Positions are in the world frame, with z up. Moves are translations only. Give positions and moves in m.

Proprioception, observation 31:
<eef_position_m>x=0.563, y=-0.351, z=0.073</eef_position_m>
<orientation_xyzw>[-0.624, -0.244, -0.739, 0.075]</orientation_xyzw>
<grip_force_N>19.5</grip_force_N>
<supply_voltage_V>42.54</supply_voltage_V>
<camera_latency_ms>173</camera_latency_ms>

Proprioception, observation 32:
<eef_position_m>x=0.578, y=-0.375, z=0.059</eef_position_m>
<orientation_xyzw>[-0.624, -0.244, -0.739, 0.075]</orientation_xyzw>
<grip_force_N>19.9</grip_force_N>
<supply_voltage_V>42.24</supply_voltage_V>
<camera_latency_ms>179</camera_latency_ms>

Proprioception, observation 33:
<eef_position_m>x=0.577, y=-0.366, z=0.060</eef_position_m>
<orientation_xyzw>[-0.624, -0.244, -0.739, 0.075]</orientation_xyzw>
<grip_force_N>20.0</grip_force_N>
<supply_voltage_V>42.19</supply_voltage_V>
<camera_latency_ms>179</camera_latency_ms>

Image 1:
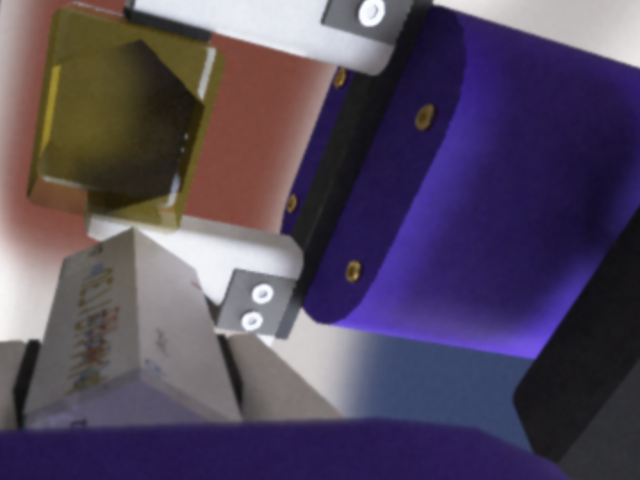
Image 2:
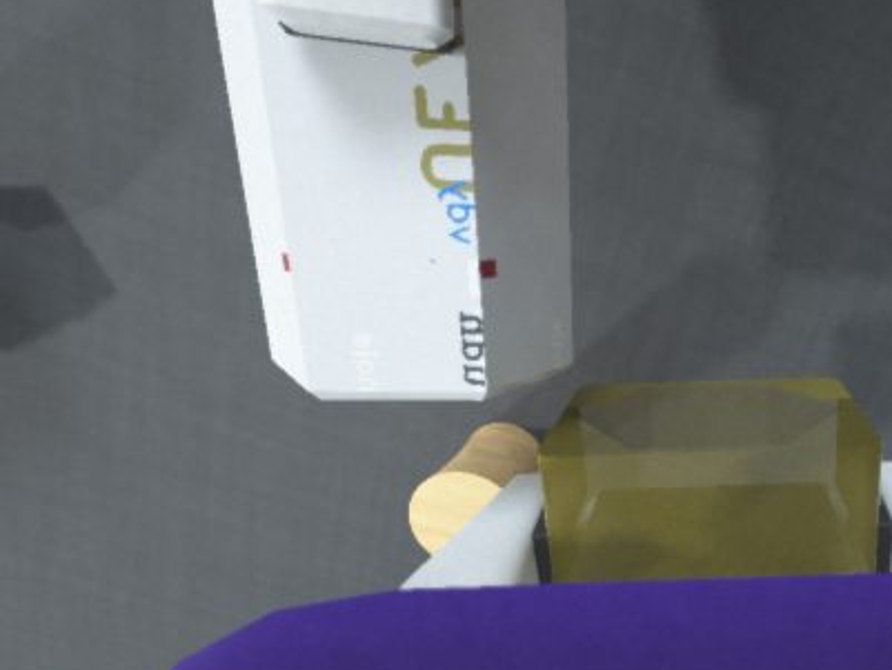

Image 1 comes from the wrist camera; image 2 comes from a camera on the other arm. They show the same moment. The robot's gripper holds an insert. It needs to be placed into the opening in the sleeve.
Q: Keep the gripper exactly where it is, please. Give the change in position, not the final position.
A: x=0.000, y=0.000, z=0.000
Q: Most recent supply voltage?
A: 42.19 V
